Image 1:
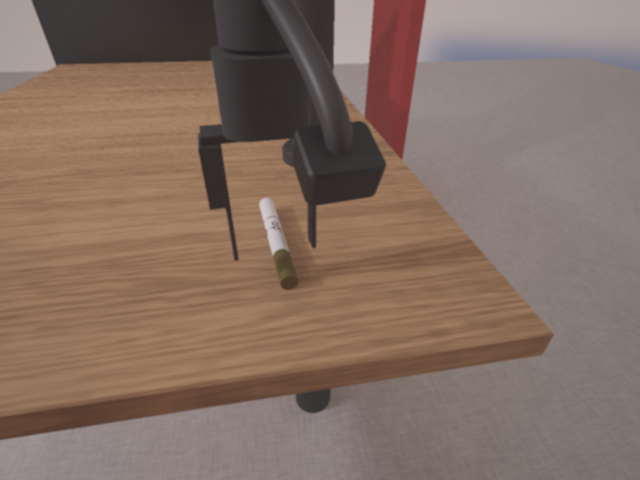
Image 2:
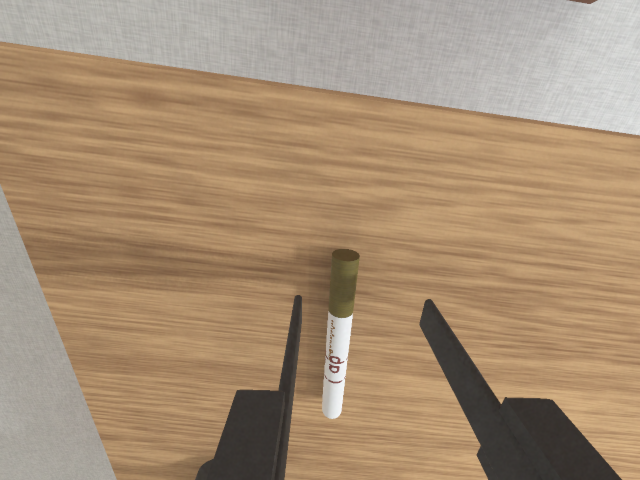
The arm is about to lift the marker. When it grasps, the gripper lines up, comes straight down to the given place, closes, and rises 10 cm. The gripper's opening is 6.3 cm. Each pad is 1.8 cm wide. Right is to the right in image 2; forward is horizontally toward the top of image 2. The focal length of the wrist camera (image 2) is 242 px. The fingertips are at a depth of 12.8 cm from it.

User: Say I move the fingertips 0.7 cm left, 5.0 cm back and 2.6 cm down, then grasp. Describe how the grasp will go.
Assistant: It's held firmly, and lifts cleanly.
